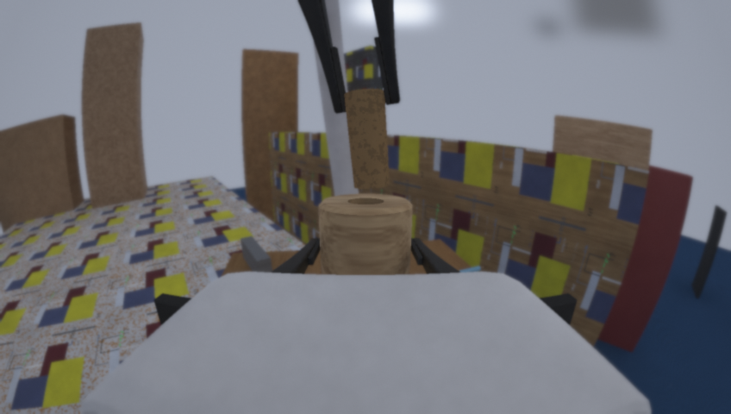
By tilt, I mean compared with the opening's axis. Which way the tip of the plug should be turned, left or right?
It should be turned to the left.

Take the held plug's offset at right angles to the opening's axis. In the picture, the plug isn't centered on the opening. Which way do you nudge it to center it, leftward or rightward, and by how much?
Leftward, 2.9 mm

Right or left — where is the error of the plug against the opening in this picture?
Right
